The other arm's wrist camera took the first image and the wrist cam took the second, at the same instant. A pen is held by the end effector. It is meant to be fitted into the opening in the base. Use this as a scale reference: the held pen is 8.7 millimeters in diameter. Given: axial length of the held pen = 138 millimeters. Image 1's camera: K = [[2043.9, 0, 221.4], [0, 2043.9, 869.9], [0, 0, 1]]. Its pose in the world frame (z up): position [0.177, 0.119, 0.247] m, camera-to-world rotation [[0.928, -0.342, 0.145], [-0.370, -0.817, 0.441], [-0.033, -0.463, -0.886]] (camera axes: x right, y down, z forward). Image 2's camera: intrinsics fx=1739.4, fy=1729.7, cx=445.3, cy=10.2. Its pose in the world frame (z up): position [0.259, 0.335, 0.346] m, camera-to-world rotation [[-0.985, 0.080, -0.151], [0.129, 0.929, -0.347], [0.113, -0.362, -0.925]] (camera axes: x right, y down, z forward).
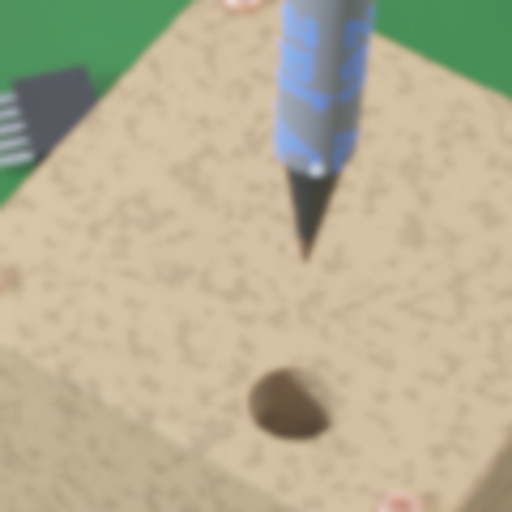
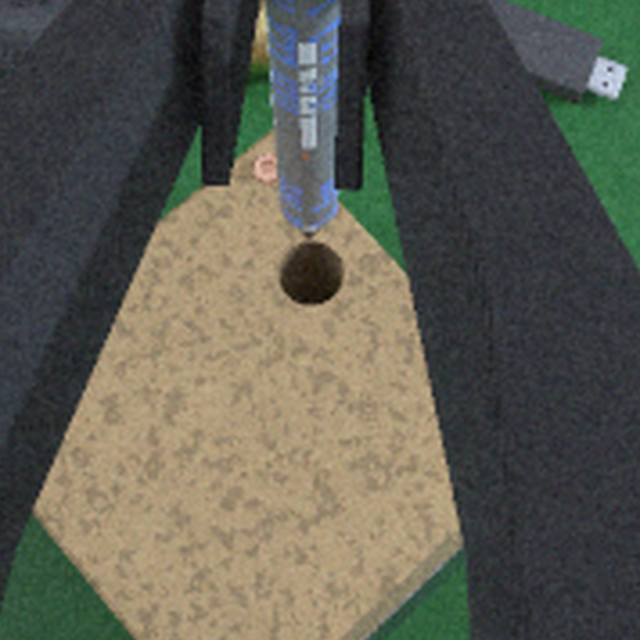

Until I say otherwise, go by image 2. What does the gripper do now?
It's lined up and straight, so slide it straight in.
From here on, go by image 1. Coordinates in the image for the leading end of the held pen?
(305, 260)
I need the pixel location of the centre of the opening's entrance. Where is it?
(293, 403)
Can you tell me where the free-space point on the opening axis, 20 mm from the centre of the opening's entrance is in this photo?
(304, 290)
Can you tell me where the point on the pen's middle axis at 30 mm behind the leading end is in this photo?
(325, 45)
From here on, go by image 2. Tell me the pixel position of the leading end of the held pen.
(309, 236)
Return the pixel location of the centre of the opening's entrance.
(311, 273)
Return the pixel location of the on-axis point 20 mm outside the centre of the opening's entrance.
(310, 238)
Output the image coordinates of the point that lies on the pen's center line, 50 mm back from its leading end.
(307, 125)
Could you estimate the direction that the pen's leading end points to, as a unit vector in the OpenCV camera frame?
[-0.06, 0.41, 0.91]
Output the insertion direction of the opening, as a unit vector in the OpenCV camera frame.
[-0.06, 0.41, 0.91]
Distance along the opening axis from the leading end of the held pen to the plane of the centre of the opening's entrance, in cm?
2.40 cm
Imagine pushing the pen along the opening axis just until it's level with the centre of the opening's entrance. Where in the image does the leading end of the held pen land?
(311, 278)
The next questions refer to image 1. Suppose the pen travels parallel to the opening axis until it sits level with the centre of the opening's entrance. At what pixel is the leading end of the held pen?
(291, 398)
